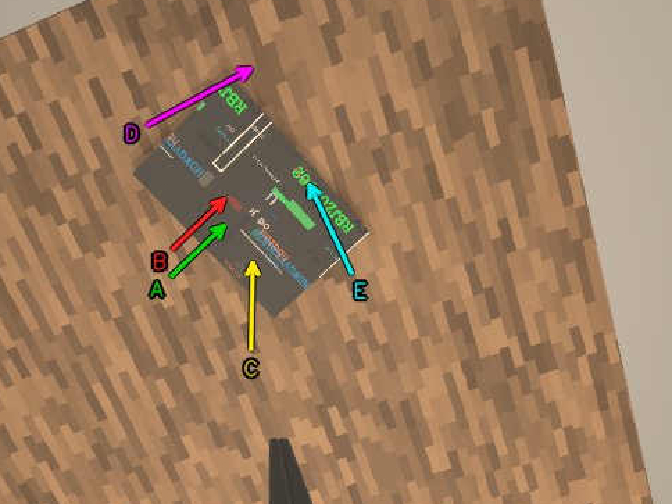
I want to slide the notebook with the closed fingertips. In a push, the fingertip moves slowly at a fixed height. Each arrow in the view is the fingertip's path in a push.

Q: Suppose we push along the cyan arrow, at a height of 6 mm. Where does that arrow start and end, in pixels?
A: From (351, 272) to (309, 185)

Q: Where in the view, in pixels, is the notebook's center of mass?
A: (252, 203)

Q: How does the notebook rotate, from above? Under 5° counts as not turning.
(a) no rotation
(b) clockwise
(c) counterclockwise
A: c
